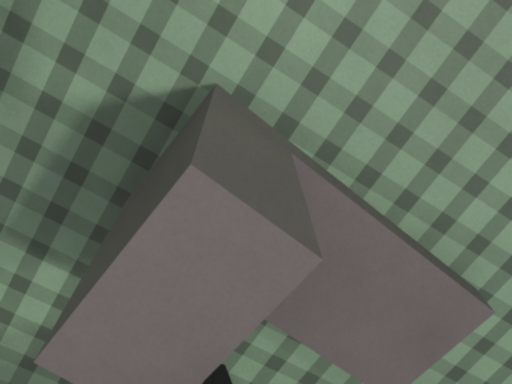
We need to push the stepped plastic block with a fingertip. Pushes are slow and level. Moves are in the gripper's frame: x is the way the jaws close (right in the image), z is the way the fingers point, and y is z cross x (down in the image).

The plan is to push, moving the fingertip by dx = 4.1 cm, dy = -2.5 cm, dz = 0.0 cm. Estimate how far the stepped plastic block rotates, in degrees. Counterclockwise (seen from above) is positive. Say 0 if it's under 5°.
21
